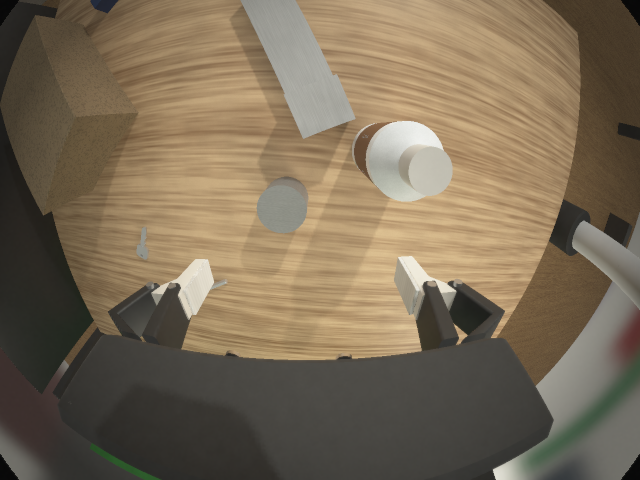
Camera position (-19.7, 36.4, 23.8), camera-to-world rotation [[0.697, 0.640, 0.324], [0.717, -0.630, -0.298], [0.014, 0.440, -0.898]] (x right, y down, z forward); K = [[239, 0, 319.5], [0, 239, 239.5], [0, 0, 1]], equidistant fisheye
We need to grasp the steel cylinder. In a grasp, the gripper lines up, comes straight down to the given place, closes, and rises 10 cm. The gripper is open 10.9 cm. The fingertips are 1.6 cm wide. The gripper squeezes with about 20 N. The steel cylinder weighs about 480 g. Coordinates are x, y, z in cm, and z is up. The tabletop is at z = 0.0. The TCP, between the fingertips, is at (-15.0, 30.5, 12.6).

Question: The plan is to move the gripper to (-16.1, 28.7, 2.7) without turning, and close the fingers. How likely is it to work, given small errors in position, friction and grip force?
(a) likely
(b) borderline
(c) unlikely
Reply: a

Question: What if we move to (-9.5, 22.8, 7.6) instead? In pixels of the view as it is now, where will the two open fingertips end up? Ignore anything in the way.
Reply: (236, 321) and (347, 322)

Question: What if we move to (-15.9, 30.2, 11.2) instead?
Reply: (207, 253) and (377, 251)

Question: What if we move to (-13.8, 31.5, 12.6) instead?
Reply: (235, 274) and (418, 270)

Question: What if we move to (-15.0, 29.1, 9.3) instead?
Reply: (218, 257) and (367, 255)
